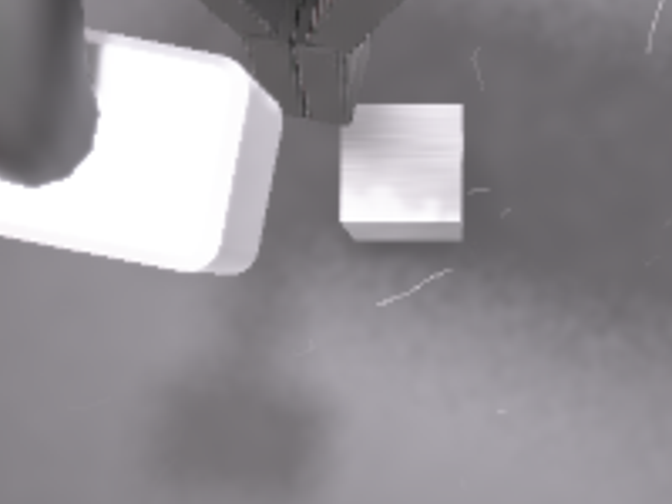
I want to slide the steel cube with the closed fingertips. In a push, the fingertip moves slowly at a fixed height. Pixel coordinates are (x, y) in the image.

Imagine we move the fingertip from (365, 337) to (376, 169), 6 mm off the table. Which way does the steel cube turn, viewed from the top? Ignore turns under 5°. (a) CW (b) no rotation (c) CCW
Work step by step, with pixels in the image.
In the image, it goes mostly up.
The center of mass is at (405, 175). Projected to the push's height, it's at (407, 182).
The push's line passes left of the center of mass.
Pushing up, left of the center of mass, turns it clockwise.
Answer: a
